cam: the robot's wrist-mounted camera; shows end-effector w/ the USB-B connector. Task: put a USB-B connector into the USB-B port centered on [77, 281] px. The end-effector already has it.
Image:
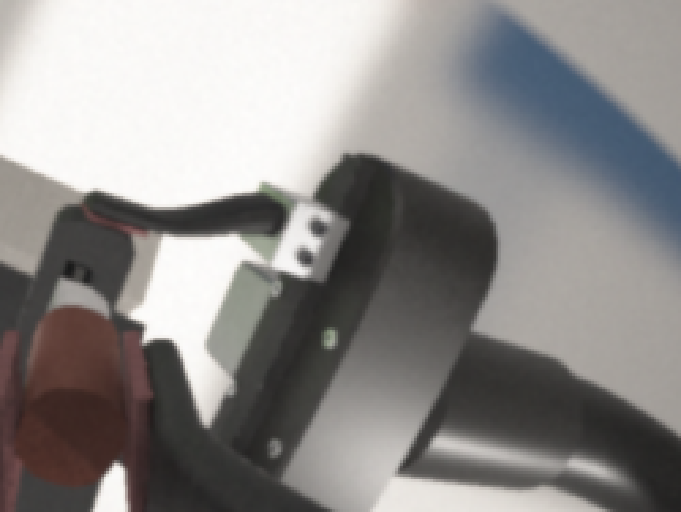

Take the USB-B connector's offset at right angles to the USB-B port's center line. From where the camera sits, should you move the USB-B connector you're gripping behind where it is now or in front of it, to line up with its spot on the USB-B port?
Behind
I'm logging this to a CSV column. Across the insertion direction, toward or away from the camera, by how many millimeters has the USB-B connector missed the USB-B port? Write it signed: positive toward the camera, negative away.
17.4
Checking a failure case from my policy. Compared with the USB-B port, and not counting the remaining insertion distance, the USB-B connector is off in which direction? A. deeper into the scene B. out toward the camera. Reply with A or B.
B
